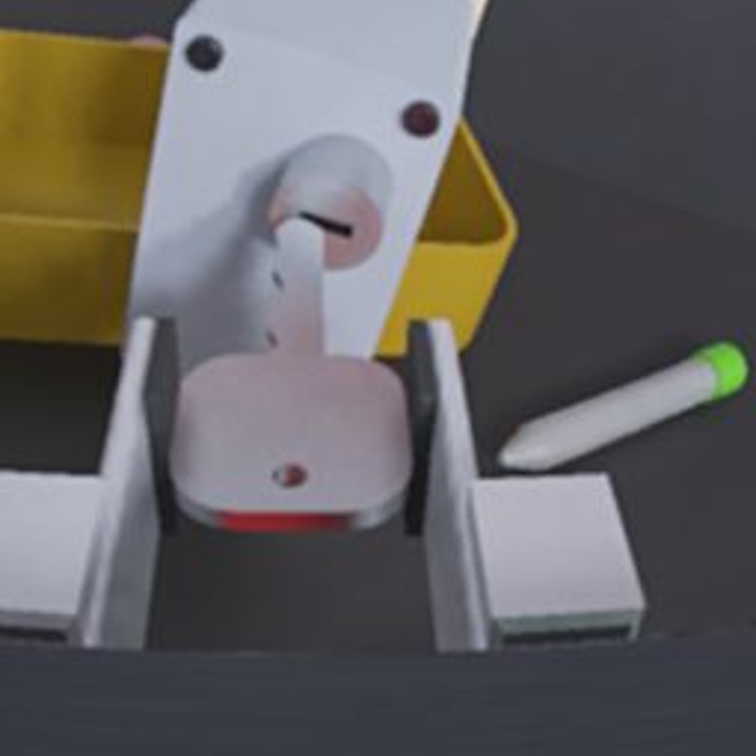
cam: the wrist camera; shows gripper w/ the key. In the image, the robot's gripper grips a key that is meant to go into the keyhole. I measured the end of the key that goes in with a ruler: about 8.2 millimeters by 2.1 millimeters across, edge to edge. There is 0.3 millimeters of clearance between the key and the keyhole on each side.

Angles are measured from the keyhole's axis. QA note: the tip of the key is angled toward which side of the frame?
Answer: Left
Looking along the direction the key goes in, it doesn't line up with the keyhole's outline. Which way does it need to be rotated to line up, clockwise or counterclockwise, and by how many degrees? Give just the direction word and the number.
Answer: clockwise 13
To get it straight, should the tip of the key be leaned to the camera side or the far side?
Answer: Lean it 6° to the camera side.
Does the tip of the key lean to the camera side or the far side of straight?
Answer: It leans to the far side, by 6°.
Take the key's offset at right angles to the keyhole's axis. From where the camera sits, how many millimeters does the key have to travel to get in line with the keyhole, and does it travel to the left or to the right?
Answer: 4.4 mm, to the right
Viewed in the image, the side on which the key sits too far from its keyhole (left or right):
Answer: Left
